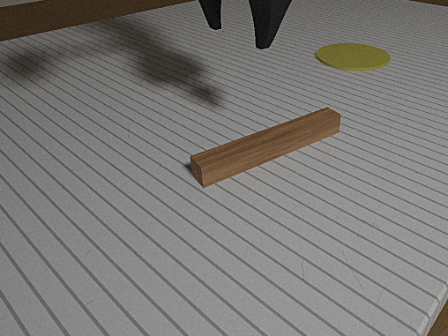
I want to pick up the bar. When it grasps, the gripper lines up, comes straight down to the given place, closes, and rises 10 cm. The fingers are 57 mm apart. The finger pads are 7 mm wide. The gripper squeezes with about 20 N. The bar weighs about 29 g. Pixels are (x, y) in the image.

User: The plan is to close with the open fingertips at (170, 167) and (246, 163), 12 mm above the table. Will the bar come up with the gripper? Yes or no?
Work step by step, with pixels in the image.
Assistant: Way in: clear.
The fingers overlap it by 7 mm from their tips.
They meet a corner or a slope.
That's too steep for friction to hold.
Answer: No
